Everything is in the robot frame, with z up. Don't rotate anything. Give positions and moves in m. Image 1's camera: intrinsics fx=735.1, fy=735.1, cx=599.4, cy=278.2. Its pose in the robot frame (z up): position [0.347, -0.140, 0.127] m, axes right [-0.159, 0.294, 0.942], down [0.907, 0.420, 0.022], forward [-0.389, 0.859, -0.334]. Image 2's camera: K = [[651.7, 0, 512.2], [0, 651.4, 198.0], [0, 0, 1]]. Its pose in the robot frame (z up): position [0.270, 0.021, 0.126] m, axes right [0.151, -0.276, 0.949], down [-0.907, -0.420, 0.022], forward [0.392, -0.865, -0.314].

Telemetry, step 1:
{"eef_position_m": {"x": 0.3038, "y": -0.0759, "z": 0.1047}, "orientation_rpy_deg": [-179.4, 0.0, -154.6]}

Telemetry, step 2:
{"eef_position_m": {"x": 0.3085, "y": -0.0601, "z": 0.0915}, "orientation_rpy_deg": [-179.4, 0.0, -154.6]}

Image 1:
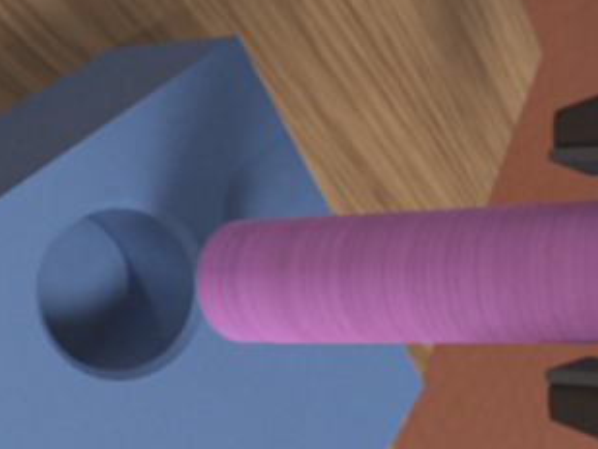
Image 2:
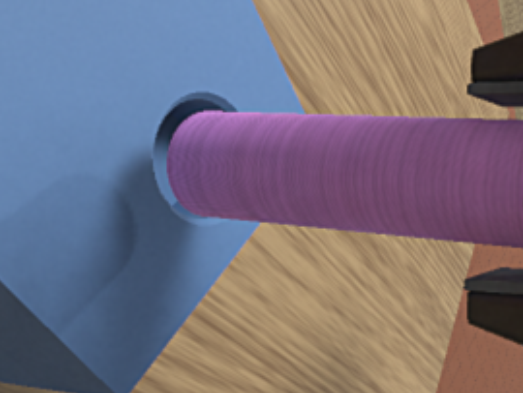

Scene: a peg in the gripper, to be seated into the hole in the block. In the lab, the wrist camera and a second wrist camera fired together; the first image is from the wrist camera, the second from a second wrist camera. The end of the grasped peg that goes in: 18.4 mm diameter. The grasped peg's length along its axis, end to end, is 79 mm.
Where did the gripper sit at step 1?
{"x": 0.3038, "y": -0.0759, "z": 0.1047}
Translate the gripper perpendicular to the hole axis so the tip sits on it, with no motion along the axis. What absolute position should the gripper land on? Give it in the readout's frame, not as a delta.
{"x": 0.3142, "y": -0.0689, "z": 0.0915}
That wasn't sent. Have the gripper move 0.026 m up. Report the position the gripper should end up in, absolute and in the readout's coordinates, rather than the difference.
{"x": 0.3085, "y": -0.0601, "z": 0.1175}
